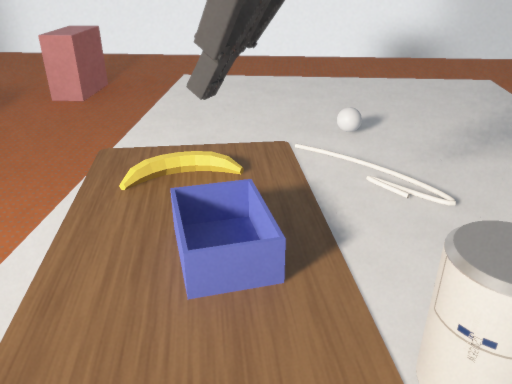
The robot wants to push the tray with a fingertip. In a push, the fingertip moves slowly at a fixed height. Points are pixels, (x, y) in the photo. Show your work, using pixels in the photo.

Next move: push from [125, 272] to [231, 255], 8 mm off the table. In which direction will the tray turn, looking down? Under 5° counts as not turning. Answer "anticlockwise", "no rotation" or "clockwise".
Center of mass: [223, 237]
Looking along the push, its line passes 18 mm right of the center of mass.
Pushing on the right turns it counterclockwise.
Answer: anticlockwise
